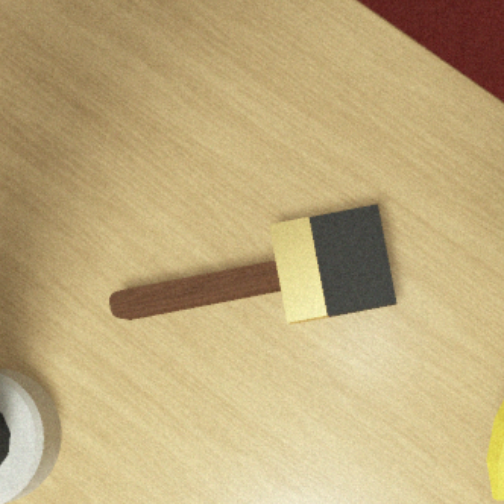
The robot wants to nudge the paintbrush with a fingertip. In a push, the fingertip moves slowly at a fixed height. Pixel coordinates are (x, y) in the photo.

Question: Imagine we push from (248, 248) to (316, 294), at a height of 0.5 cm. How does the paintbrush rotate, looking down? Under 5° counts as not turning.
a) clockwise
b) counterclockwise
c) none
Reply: c
